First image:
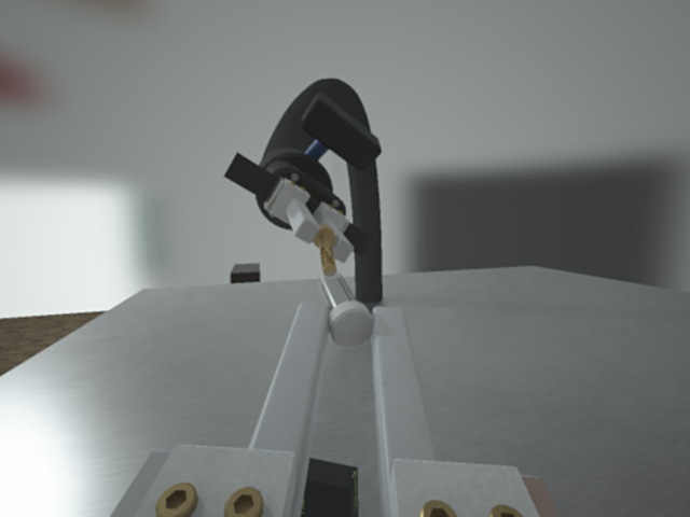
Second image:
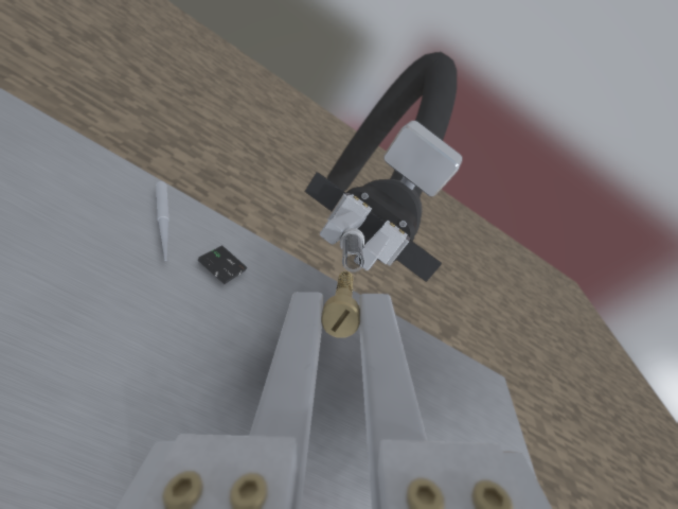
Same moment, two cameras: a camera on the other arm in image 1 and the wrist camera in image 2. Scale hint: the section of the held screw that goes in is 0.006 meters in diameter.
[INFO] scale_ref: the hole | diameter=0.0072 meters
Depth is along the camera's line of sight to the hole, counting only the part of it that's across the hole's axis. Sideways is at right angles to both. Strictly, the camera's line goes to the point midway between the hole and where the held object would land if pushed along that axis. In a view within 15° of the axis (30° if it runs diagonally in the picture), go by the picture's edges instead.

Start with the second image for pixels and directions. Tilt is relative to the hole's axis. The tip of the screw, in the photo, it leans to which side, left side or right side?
right
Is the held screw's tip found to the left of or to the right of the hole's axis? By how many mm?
3 mm left
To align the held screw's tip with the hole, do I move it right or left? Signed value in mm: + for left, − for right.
-3
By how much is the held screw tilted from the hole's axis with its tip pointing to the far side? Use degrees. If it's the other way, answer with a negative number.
8
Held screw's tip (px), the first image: (329, 270)
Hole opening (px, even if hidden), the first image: (331, 284)
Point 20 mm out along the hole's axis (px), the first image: (321, 263)
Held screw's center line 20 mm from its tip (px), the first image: (326, 250)
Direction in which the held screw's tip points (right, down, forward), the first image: [0.13, 0.45, -0.89]
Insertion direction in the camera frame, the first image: [0.24, 0.36, -0.90]
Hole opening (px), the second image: (353, 261)
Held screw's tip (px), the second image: (345, 277)
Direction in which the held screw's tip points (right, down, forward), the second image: [0.06, -0.24, 0.97]
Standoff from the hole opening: 16 mm
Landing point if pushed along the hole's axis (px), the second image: (345, 261)
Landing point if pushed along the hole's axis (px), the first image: (338, 287)
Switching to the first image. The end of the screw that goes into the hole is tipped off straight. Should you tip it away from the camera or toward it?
toward
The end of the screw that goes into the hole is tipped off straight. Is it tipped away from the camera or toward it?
away
